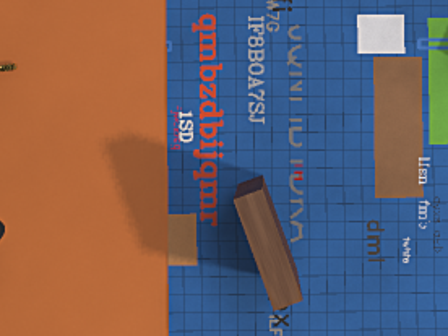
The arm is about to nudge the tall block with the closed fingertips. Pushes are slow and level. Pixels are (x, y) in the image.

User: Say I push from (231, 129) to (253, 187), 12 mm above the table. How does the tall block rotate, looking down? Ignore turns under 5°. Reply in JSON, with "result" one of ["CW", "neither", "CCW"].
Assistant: {"result": "neither"}
